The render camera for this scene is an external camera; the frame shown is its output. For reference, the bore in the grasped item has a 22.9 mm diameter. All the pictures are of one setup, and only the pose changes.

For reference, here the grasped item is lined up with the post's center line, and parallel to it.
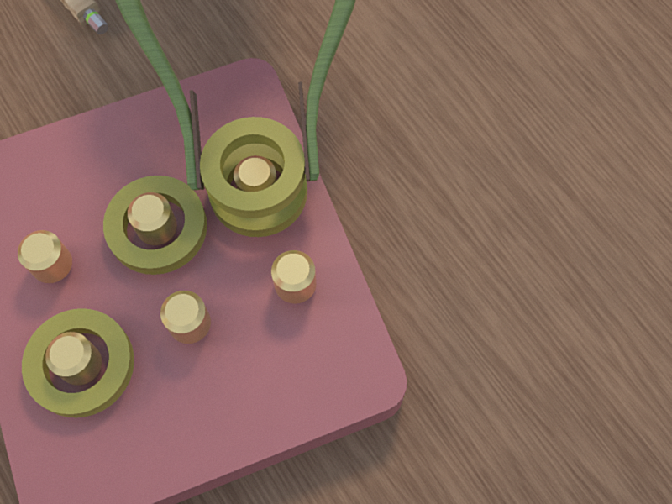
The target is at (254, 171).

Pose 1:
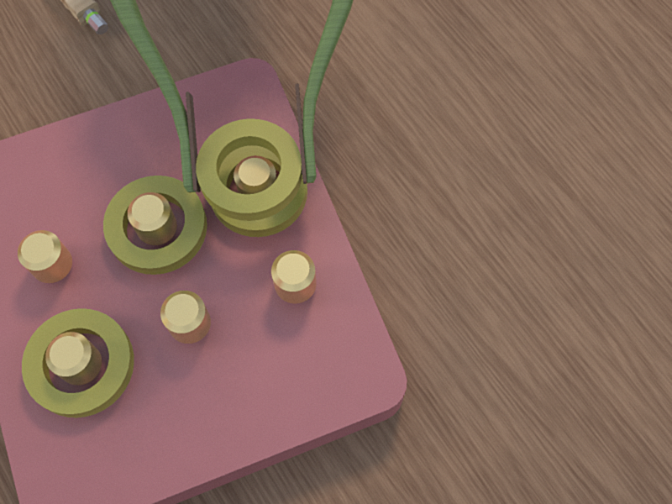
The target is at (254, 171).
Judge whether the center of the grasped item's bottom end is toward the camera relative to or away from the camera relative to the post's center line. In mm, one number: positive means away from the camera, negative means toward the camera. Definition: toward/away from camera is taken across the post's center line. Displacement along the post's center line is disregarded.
-1.3
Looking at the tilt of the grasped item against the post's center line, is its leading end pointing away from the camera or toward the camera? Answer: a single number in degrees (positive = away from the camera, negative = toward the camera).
0
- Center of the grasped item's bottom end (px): (250, 173)

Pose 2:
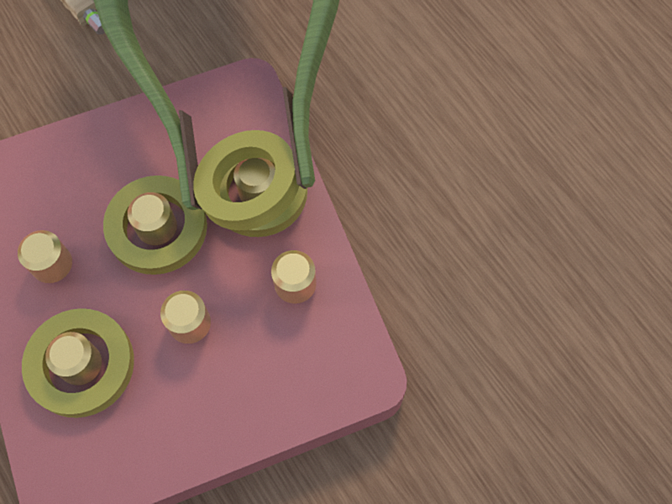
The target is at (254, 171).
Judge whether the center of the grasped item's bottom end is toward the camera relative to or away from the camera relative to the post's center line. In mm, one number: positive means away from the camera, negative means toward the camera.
-7.4
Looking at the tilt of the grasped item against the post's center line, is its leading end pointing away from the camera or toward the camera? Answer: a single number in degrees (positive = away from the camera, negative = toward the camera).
-10
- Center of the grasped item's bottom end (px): (250, 184)

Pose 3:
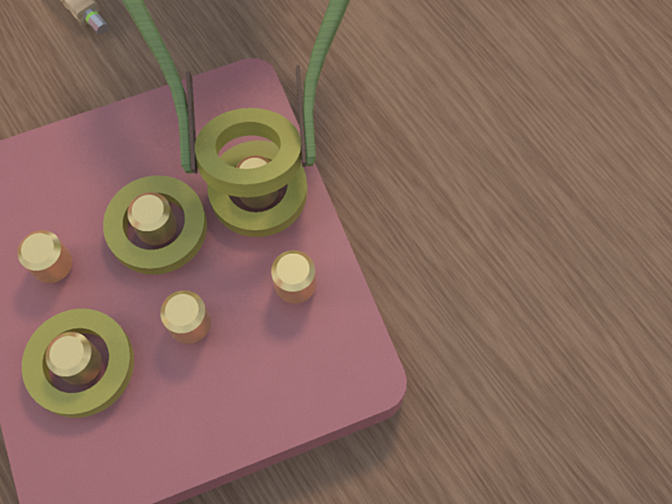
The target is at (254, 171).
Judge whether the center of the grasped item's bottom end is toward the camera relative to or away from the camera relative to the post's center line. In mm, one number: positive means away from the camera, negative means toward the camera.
2.6
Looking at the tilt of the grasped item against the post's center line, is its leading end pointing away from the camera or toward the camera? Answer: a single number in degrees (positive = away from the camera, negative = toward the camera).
-15
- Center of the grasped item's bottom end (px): (249, 158)

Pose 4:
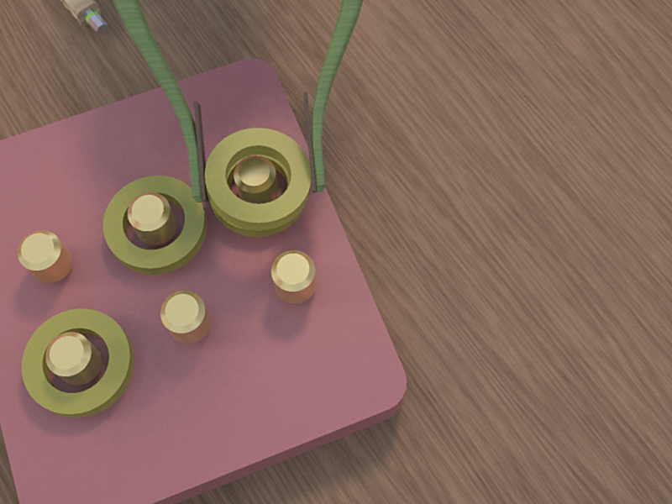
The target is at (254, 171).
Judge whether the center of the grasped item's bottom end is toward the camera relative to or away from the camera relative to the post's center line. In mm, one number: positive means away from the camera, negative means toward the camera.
-5.7
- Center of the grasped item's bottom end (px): (258, 183)

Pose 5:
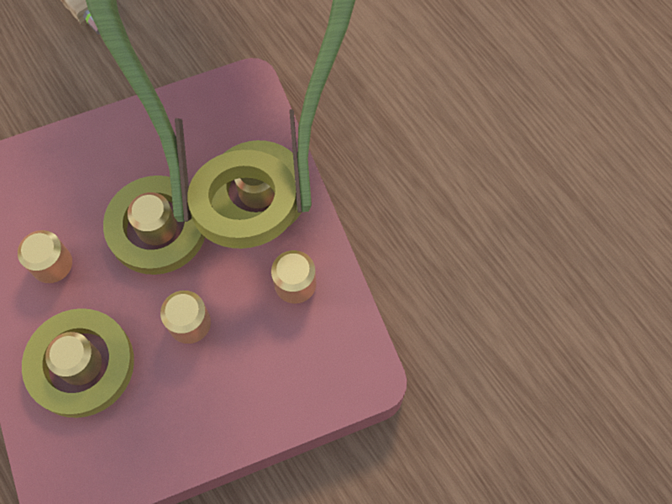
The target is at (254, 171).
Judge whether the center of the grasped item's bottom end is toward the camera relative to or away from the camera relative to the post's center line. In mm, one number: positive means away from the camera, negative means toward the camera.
-14.4
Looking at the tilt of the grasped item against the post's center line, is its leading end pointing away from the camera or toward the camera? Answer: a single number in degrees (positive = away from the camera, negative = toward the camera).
-11
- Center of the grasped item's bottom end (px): (244, 204)

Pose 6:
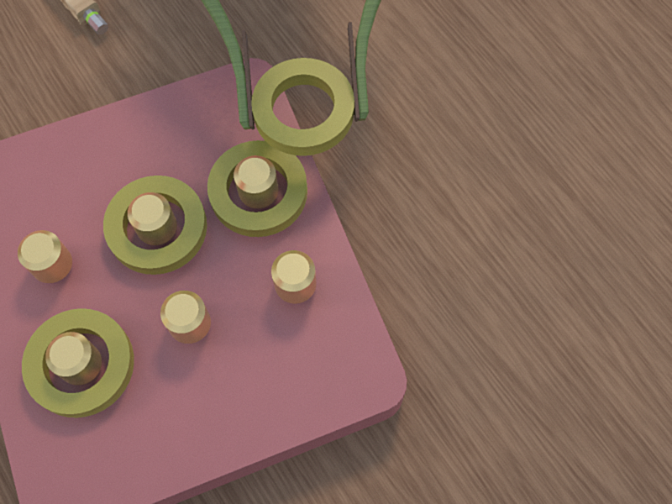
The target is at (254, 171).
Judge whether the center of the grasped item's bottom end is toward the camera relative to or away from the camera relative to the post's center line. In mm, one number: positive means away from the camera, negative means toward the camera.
20.2
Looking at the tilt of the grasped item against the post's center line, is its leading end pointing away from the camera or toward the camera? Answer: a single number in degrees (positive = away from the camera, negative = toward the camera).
0
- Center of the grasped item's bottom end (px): (303, 111)
